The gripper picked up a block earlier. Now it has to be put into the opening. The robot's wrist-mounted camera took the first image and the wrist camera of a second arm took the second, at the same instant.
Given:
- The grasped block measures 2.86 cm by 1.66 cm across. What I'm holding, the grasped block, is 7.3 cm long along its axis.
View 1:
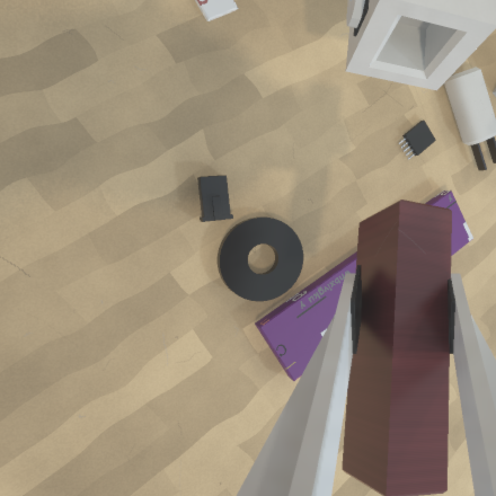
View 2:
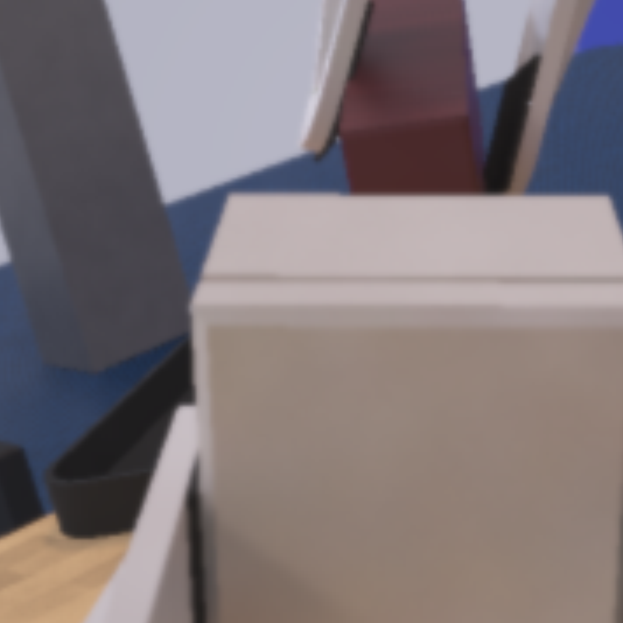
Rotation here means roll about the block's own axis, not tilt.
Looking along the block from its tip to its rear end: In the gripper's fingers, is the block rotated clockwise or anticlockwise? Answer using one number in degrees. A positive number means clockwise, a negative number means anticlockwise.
-27
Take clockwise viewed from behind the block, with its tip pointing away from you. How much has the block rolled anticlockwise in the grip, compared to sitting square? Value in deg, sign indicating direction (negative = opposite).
-27
